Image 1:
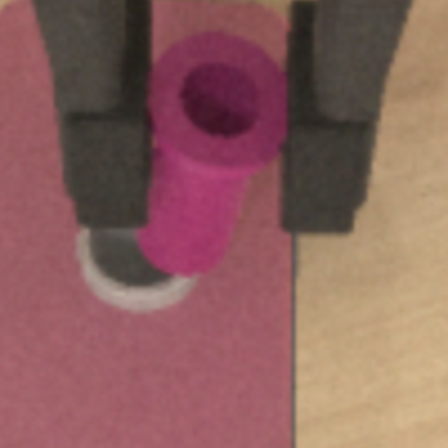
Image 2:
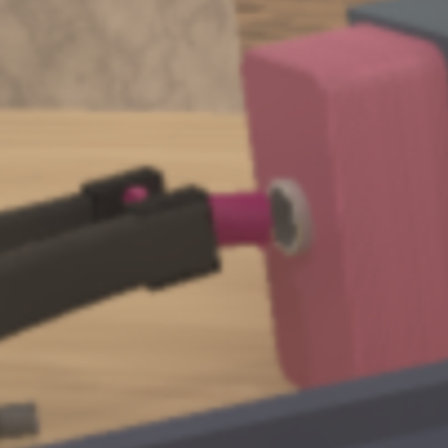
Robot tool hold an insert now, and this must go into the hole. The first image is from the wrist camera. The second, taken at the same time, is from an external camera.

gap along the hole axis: 1.6 mm
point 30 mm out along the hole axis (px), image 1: (130, 44)
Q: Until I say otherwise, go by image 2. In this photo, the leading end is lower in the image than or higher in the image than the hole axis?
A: higher
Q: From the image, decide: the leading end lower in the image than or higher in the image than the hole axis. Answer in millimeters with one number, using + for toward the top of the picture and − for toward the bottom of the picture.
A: +1.1
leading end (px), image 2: (263, 217)
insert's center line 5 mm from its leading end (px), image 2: (238, 219)
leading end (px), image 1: (183, 233)
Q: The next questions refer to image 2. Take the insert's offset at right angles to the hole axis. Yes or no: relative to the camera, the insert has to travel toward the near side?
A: Yes
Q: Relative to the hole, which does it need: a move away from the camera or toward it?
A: toward
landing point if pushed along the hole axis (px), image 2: (271, 215)
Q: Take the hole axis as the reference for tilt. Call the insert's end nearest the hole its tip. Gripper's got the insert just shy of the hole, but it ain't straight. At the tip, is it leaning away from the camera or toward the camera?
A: Toward
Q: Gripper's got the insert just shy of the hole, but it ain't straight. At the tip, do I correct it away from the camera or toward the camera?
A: Away
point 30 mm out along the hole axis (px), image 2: (137, 255)
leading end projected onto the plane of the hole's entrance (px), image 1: (183, 241)
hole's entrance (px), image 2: (282, 219)
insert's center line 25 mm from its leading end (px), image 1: (220, 101)
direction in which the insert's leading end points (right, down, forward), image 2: [0.94, -0.10, 0.34]
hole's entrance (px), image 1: (140, 242)
